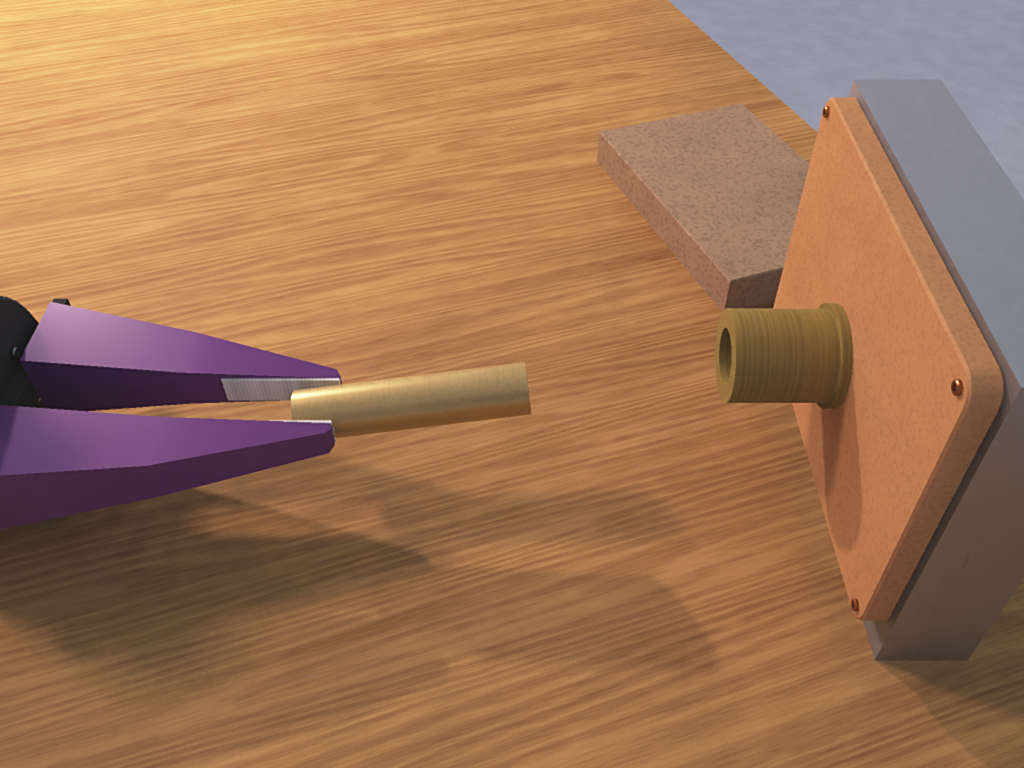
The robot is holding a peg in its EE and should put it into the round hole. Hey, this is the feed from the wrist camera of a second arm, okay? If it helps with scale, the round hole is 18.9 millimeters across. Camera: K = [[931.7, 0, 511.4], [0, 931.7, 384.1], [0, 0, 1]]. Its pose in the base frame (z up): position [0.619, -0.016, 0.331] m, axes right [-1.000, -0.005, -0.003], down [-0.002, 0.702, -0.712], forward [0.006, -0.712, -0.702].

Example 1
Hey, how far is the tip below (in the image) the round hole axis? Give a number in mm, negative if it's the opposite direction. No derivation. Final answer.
11.2
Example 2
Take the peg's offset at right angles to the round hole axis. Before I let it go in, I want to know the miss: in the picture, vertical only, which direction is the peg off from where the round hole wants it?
Down
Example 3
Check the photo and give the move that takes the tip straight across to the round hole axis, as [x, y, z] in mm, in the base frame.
[0.0, -0.7, 14.8]
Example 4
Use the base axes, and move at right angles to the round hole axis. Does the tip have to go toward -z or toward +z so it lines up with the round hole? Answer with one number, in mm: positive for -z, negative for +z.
-14.8
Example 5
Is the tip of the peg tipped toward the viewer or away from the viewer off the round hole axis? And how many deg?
toward, 1°
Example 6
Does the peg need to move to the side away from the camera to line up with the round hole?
No
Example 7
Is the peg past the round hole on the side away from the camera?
Yes
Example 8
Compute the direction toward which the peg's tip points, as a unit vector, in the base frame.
[-0.99, -0.07, 0.10]
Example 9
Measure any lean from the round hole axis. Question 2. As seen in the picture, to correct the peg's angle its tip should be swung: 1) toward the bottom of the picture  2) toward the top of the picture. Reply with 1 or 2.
1
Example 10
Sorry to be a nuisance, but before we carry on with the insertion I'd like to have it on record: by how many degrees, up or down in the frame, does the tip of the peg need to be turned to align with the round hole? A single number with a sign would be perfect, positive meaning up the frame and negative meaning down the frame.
-7°
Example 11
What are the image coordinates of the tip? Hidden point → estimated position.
[528, 388]
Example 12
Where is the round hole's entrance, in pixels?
[725, 355]
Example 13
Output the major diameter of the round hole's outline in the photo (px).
56 px
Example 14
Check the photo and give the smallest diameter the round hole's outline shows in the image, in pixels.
12 px
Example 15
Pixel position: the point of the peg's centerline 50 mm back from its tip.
[385, 405]
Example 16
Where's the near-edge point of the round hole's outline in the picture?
[731, 355]
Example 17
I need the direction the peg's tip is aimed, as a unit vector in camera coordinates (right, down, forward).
[0.99, -0.12, -0.02]
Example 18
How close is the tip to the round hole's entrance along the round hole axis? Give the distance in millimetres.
65.8 mm
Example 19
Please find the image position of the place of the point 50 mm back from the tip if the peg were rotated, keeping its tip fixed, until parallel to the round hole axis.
[383, 388]
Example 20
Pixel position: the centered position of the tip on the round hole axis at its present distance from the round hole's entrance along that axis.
[528, 355]
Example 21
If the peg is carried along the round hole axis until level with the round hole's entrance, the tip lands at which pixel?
[718, 388]
